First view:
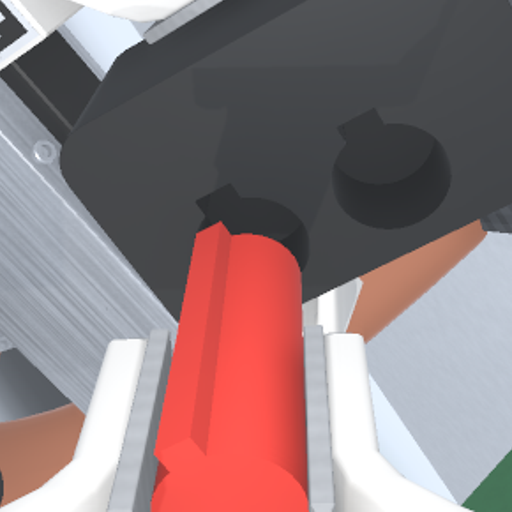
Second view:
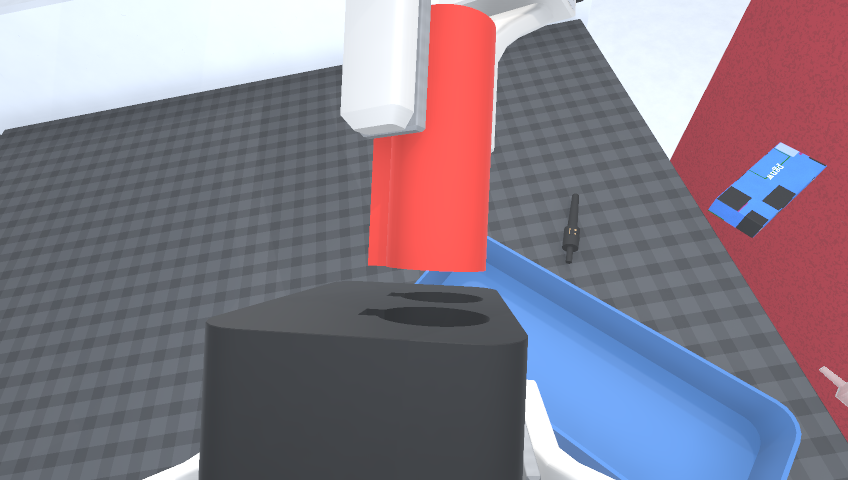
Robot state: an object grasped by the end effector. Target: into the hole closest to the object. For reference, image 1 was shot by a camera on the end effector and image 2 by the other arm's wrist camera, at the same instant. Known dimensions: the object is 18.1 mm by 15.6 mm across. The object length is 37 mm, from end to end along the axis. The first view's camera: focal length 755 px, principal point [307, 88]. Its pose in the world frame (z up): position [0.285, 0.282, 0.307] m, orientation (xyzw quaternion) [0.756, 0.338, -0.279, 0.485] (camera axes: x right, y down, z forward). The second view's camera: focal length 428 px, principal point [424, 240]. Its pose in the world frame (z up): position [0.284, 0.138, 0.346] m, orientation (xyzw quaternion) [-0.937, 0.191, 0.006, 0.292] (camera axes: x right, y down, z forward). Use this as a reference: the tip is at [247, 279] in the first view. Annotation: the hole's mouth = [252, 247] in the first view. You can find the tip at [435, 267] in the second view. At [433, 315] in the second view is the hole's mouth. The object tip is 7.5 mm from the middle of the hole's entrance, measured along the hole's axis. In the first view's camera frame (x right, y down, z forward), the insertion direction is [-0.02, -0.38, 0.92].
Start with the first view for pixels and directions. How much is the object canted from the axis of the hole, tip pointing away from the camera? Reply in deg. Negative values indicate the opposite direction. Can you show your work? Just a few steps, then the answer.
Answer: If it were straight, the object would be seen about 37° from end-on
It's seen about 37° from end-on
Its back end leans 37 - 37 = 0°
Final answer: 0
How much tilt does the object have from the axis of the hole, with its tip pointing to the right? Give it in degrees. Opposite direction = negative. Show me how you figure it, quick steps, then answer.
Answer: Tip at [247, 279]
30 mm back along its center line: [234, 451]
If it were straight, that would be at [233, 451]
The difference has a component of 1.3 px to the right
At about 9.32 px/mm, that's 1.3 / 9.32 = 0.1 mm
Its back end leans asin(0.1 / 30) = 0° that way
Final answer: 0
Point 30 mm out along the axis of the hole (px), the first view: [241, 396]
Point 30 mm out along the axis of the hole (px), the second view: [440, 125]
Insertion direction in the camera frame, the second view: [-0.04, 1.00, -0.01]
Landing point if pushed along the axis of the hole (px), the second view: [433, 316]
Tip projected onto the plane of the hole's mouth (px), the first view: [249, 249]
